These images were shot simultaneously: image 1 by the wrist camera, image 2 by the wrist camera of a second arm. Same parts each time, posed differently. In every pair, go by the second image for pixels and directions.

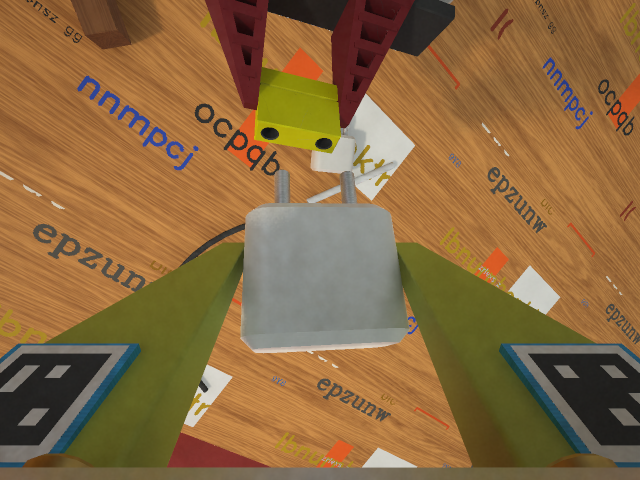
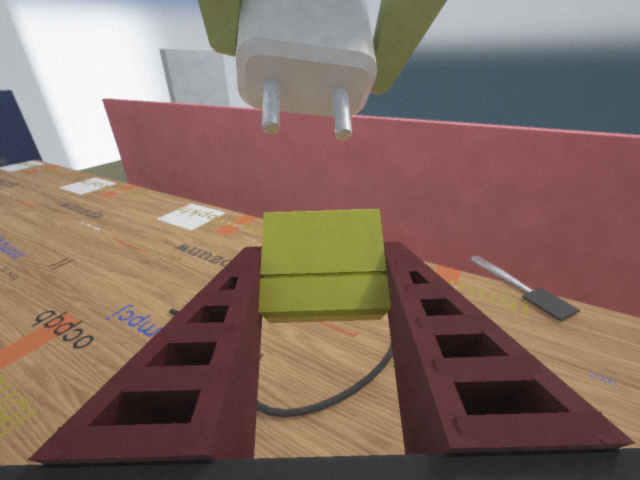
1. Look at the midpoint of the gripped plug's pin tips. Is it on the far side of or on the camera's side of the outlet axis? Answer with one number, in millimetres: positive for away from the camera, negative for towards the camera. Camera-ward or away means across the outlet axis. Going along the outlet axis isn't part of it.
-9.3
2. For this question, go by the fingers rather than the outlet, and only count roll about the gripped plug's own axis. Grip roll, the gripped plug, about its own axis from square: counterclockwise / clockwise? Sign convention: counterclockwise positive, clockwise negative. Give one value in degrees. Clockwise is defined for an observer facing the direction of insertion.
-6
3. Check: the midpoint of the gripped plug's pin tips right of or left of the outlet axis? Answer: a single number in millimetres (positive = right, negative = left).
-2.9
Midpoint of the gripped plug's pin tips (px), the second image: (308, 132)
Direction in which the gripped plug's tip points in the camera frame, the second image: [0.04, 0.92, -0.39]
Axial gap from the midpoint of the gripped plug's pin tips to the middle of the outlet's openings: 20.0 mm

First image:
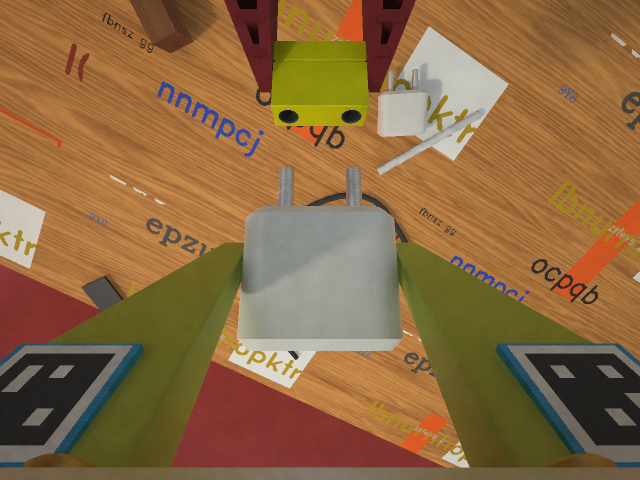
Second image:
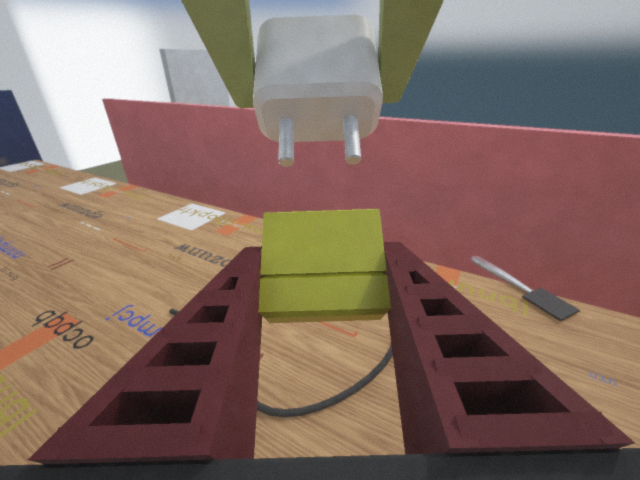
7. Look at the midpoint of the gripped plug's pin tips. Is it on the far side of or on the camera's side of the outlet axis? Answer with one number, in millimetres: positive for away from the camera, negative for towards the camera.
0.0
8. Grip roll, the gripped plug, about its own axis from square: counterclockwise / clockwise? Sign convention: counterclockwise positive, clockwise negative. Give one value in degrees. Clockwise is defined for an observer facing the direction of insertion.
0
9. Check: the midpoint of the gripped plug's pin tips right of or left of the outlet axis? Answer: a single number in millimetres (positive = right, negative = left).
0.0
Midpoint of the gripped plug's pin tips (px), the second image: (319, 162)
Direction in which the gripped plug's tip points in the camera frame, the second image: [0.03, 0.92, -0.40]
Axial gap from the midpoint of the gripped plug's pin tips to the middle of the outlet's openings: 17.9 mm

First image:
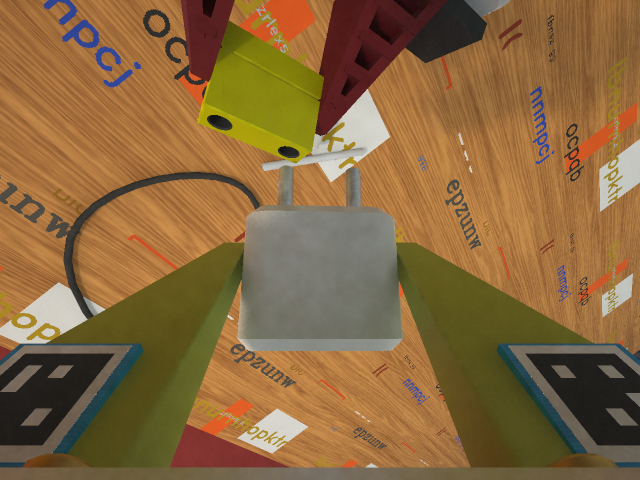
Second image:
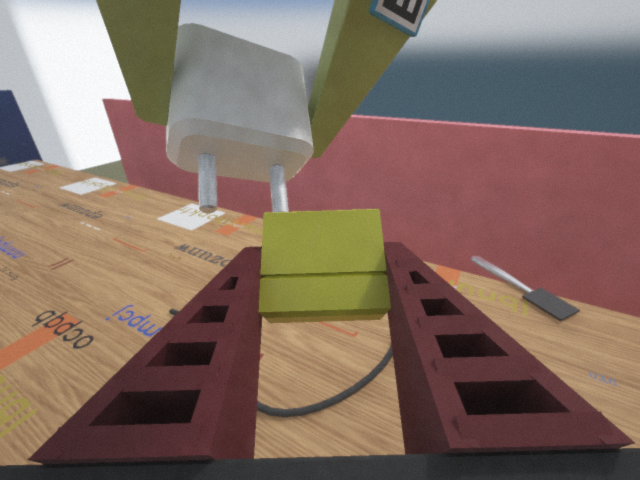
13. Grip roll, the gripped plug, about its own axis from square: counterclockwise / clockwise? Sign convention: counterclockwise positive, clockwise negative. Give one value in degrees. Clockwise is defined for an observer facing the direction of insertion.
-3
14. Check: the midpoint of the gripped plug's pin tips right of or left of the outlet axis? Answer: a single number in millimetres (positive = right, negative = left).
-19.3
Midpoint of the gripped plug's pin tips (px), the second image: (246, 213)
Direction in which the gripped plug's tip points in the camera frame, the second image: [0.12, 0.95, -0.29]
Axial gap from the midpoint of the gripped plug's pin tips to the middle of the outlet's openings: 1.7 mm

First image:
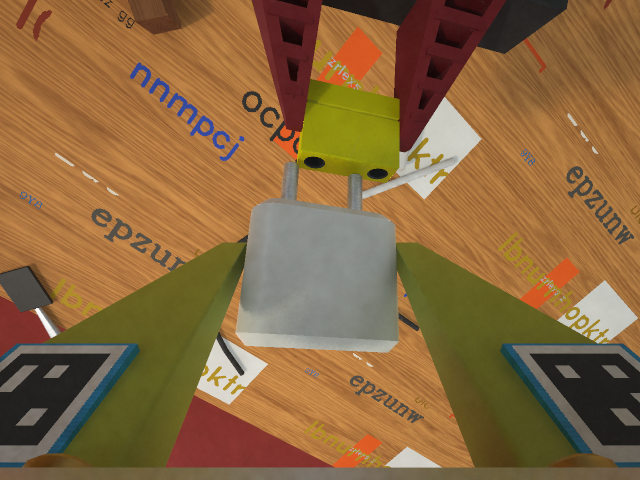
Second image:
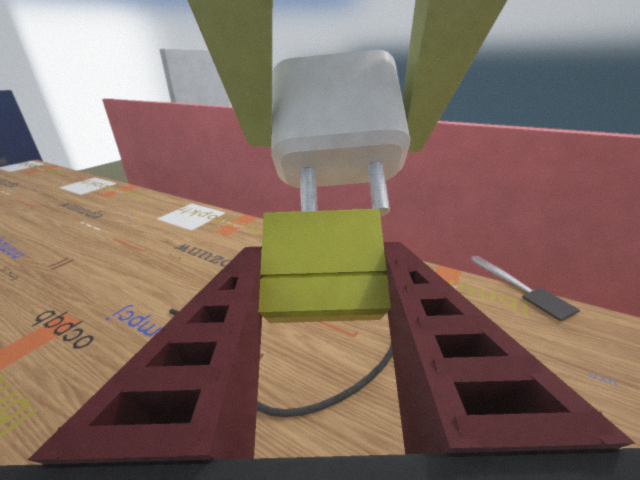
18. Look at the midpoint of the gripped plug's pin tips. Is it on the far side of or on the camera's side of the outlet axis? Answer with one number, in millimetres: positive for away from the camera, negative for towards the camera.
1.6
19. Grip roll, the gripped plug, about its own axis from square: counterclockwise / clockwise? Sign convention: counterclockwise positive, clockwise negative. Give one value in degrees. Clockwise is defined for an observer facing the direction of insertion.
-14
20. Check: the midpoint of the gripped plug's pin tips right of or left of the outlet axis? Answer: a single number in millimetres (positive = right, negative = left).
6.3
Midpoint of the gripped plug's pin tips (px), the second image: (345, 215)
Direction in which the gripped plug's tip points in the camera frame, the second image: [0.05, 0.92, -0.38]
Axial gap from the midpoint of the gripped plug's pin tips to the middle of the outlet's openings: 1.3 mm
